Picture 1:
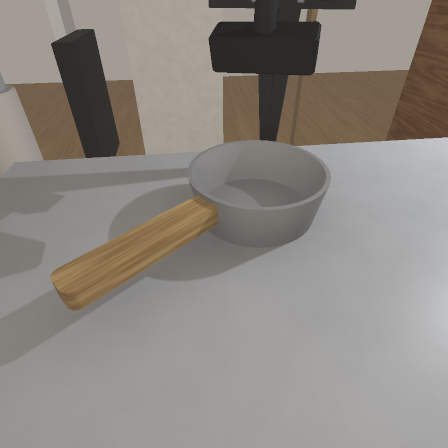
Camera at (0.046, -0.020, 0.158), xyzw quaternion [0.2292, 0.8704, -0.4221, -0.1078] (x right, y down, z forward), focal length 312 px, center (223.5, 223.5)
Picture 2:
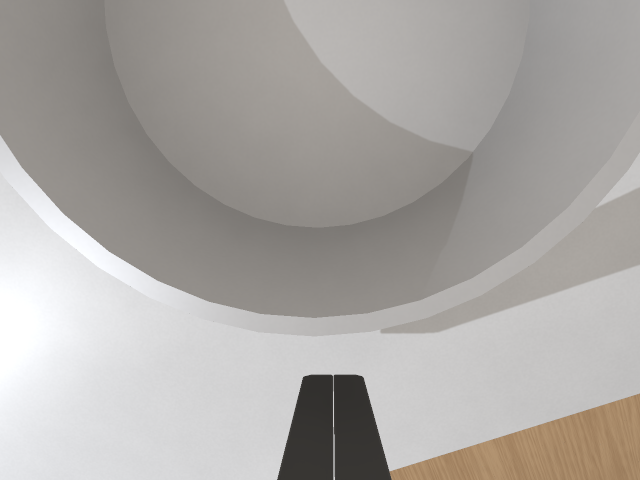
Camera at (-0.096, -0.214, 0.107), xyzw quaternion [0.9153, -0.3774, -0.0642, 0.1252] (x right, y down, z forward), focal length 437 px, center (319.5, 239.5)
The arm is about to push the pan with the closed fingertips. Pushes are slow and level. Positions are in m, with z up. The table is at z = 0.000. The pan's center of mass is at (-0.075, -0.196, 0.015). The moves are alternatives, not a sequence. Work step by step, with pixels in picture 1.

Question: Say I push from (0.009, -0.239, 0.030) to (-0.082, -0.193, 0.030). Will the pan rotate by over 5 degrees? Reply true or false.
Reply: Center of mass: (248, 199)
Path: (128, 187) to (257, 183)
The line of the push goes through the center of mass.
That leaves almost no lever to turn it.
Answer: false

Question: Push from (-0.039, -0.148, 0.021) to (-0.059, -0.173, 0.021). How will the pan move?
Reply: Center of mass: (248, 199)
Path: (242, 243) to (246, 214)
Looking along the push, its line passes 0.001 m right of the center of mass.
That leaves almost no lever to turn it.
Answer: It slides along with almost no turn.

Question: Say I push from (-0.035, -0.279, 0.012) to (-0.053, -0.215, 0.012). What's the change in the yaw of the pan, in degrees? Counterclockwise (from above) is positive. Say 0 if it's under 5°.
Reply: Center of mass: (248, 199)
Path: (165, 171) to (214, 198)
Looking along the push, its line passes 0.016 m right of the center of mass.
Pushing on the right turns it counterclockwise.
Answer: 11
